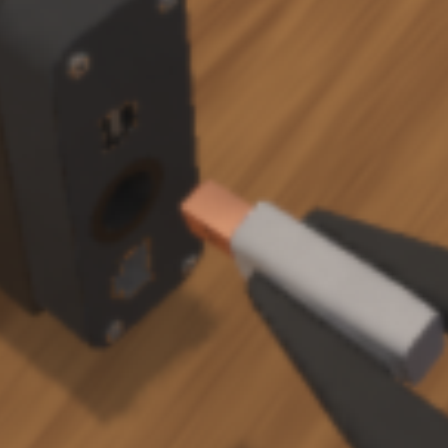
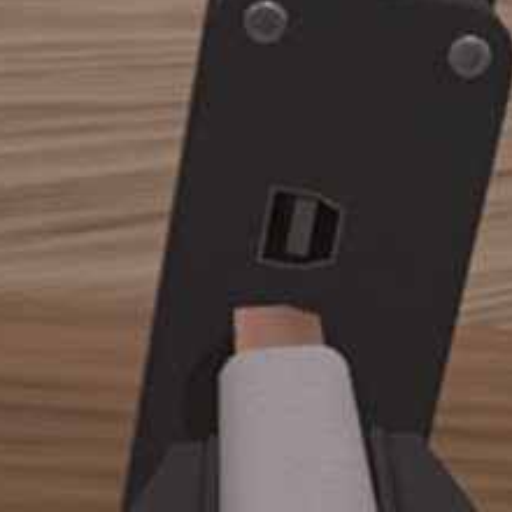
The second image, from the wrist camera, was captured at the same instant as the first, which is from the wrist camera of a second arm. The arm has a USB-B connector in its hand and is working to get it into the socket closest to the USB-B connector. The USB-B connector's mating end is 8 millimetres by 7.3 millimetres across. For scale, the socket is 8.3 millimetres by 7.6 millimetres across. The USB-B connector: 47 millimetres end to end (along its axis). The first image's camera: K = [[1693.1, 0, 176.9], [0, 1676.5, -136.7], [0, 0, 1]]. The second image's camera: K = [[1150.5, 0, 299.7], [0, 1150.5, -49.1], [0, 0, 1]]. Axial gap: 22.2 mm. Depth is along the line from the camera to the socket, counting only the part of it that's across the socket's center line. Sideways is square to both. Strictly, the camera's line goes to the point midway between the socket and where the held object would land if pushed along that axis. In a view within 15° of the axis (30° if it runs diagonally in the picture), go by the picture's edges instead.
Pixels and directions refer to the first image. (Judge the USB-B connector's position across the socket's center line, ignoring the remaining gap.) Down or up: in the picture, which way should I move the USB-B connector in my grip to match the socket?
up
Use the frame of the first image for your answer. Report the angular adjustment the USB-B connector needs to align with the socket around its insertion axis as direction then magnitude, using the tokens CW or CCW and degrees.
CW 12.5
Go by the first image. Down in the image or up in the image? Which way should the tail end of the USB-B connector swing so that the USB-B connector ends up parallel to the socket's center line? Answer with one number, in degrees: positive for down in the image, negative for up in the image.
2.7
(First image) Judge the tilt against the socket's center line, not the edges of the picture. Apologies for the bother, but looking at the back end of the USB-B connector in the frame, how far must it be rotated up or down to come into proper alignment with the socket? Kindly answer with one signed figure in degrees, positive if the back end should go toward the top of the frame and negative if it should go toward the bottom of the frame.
-2.7°
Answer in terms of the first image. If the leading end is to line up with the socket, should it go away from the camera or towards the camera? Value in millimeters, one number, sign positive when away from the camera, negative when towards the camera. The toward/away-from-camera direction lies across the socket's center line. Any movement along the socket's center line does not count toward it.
0.6
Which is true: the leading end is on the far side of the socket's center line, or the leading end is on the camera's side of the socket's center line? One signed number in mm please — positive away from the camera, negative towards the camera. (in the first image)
-0.6
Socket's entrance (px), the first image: (118, 125)
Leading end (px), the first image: (198, 202)
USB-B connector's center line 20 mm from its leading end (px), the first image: (289, 262)
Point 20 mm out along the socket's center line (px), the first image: (200, 183)
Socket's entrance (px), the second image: (301, 230)
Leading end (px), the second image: (278, 346)
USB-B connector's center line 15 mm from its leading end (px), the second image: (288, 449)
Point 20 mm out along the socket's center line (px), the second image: (308, 329)
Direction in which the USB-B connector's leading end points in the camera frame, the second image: [-0.07, -0.18, 0.98]
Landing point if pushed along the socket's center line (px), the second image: (276, 233)
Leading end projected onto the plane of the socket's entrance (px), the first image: (108, 136)
